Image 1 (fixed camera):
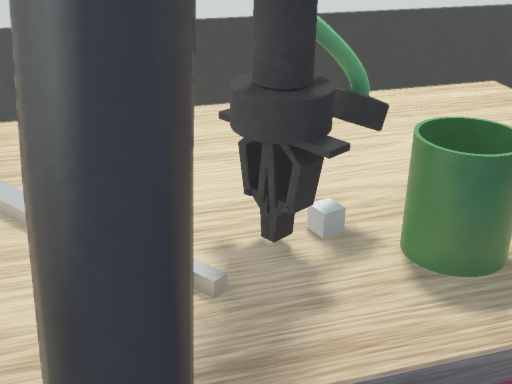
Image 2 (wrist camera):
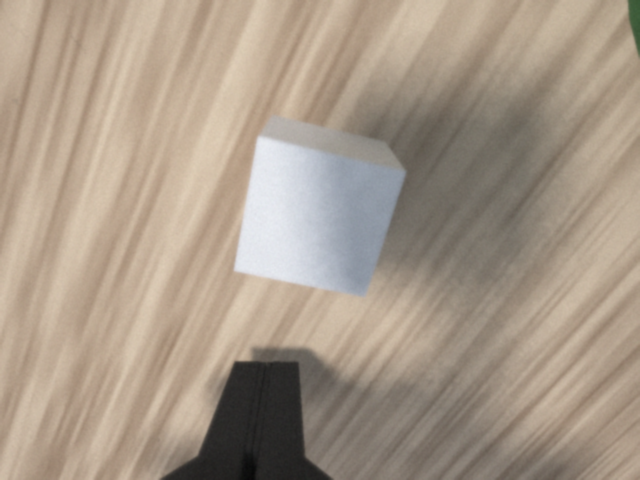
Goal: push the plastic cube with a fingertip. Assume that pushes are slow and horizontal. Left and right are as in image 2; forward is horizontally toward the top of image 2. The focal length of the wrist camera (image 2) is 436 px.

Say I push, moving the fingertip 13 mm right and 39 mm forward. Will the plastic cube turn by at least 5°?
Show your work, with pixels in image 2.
The push goes from (268, 400) to (329, 241).
In image 2, it goes mostly up.
The center of mass is at (316, 200).
The push's line passes right of the center of mass.
Pushing up, right of the center of mass, turns it counterclockwise.
Answer: Yes.
